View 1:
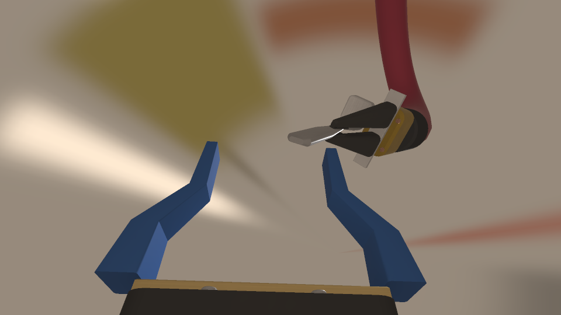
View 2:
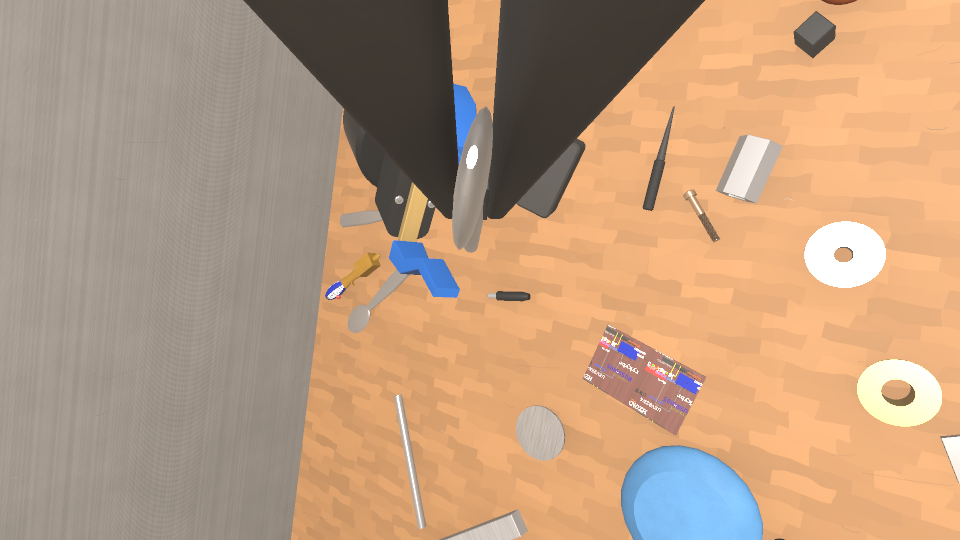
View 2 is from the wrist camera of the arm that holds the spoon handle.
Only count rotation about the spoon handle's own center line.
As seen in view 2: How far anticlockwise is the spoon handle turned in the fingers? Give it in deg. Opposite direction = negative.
-12
